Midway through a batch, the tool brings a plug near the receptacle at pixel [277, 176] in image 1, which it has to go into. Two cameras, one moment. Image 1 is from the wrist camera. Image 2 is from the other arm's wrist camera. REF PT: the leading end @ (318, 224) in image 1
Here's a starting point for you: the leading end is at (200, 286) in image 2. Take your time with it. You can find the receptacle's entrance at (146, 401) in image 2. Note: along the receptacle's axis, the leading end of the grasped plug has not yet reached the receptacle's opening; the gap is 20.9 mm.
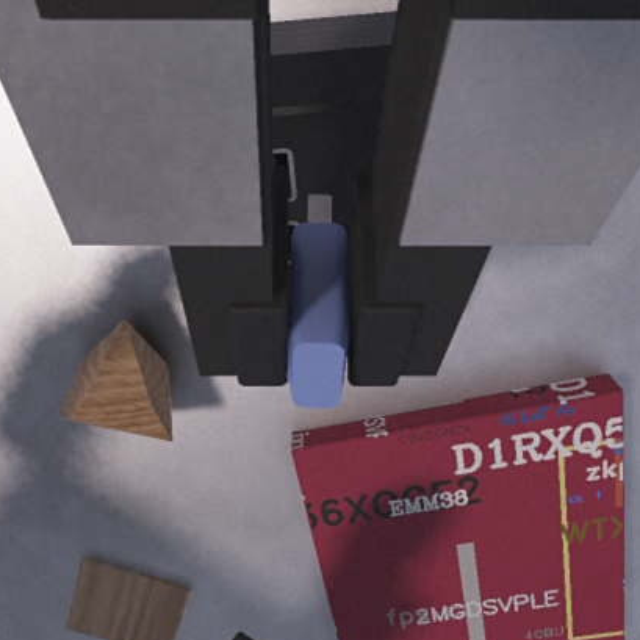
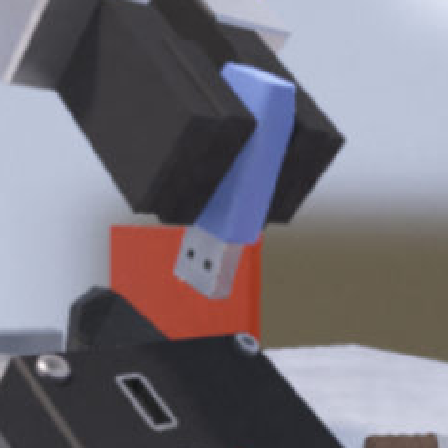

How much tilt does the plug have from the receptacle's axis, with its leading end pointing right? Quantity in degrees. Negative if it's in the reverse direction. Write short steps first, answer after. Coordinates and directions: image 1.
Leading end at (318, 224)
30 mm back along its center line: (317, 329)
If it were straight, that would be at (322, 364)
The difference has a component of 5.6 px left
At about 6.09 px/mm, that's 5.6 / 6.09 = 0.9 mm
Its rear end leans asin(0.9 / 30) = 2° that way, so its leading end points right
Answer: 2

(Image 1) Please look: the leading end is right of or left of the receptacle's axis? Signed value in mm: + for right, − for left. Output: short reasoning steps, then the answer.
Leading end at (318, 224), receptacle at (277, 176)
Gap along the axis ≈ 20.9 mm
Pushed straight in, it lands at (316, 139)
Its miss has a component of 38.6 px right
Scale that way ≈ 4.96 px/mm
Offset = 38.6 / 4.96 = 7.8 mm
Answer: 7.8

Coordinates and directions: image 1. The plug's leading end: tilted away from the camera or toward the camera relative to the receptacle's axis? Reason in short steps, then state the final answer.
If it were straight, the plug would be seen about 49° from end-on
It's seen about 32° from end-on
Its rear end leans 49 - 32 = 17° toward the camera, so its leading end points away from the camera
Answer: away

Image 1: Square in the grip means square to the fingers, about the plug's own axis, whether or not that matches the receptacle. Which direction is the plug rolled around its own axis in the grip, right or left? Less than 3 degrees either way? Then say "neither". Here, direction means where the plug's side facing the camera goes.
neither

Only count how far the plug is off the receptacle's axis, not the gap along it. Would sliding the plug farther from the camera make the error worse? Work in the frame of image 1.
No
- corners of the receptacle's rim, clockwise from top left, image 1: (262, 154), (287, 152), (292, 197), (269, 199)
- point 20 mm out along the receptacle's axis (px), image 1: (278, 254)
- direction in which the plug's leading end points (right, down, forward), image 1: [0.03, -0.77, 0.64]
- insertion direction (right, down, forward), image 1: [0.00, -0.92, 0.38]
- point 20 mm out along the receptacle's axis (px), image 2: (193, 324)
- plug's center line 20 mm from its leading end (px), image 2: (228, 187)
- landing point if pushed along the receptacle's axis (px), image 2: (153, 365)
